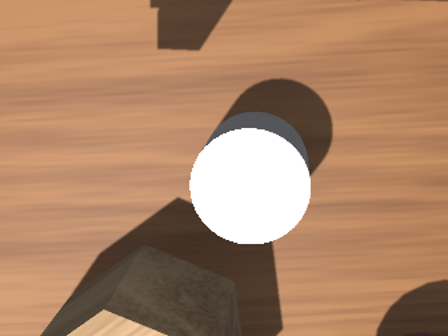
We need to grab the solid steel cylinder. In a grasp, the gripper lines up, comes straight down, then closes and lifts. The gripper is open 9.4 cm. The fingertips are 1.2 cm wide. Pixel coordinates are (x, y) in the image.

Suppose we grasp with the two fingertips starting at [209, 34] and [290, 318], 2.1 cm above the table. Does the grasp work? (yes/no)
yes
